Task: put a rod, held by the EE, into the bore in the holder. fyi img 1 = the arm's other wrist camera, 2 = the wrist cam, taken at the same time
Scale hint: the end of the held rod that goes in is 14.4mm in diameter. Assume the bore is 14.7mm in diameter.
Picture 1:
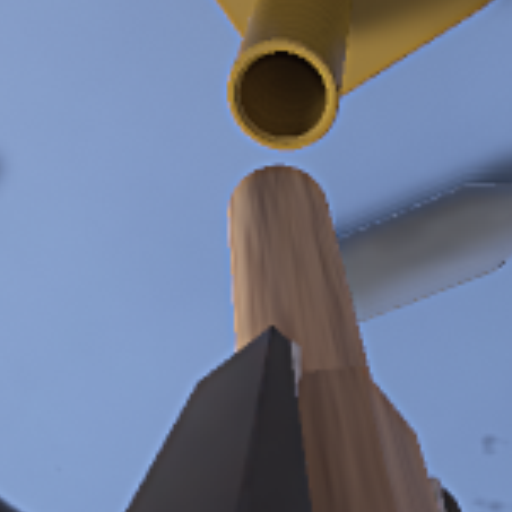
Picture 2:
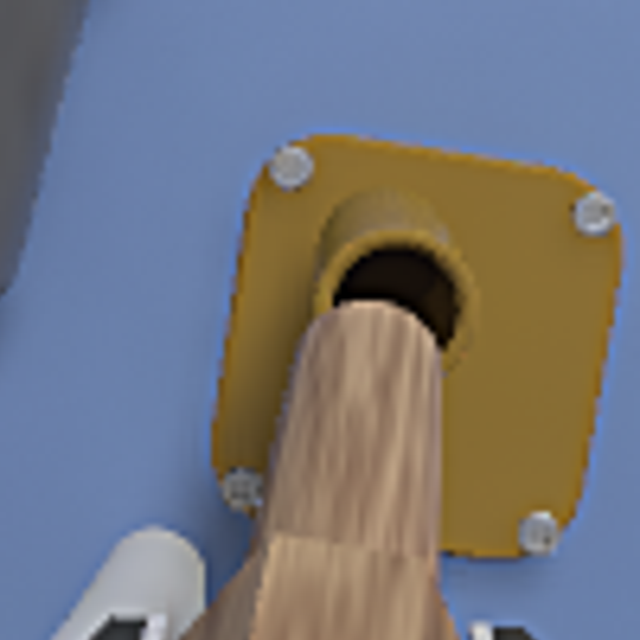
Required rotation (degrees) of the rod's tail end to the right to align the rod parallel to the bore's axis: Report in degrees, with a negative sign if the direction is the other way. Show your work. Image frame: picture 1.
Tip at [278, 213]
50 mm back along its center line: [310, 423]
If it were straight, that would be at [230, 449]
The difference has a component of 71.3 px to the right
At about 9.68 px/mm, that's 71.3 / 9.68 = 7.4 mm
Its tail end leans asin(7.4 / 50) = 9° that way, so its tip points to the left
So: -9

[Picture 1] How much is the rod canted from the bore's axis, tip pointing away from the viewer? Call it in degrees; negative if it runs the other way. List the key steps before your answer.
Tip at [278, 213]
50 mm back along its center line: [310, 423]
If it were straight, that would be at [230, 449]
The difference has a component of 37.7 px toward the viewer
At about 7.19 px/mm, that's 37.7 / 7.19 = 5.2 mm
Its tail end leans asin(5.2 / 50) = 6° that way, so its tip points away from the viewer
So: 6

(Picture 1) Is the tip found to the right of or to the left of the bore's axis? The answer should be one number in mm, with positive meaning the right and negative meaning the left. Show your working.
Tip at [278, 213], bore at [282, 98]
Gap along the axis ≈ 33.8 mm
Pushed straight in, it lands at [298, 114]
Its miss has a component of 18.8 px to the right
Scale that way ≈ 6.02 px/mm
Offset = 18.8 / 6.02 = 3.1 mm
So: 3.1

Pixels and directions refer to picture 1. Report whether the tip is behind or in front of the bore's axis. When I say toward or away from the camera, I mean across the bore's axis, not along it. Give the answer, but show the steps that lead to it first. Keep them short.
Tip at [278, 213], bore at [282, 98]
Gap along the axis ≈ 33.8 mm
Pushed straight in, it lands at [298, 114]
Its miss has a component of 12.0 px away from the viewer
Scale that way ≈ 5.79 px/mm
Offset = 12.0 / 5.79 = 2.1 mm
So: behind
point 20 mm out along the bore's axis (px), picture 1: [270, 151]
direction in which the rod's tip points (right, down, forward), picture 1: [-0.11, -0.62, 0.77]
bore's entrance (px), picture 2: [395, 311]
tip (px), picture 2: [368, 371]
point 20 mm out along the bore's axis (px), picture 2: [402, 344]
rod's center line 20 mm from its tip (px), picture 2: [356, 457]
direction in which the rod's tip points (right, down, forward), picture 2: [0.07, -0.27, 0.96]
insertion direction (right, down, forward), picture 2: [0.01, -0.11, 0.99]
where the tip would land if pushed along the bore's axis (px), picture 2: [363, 311]
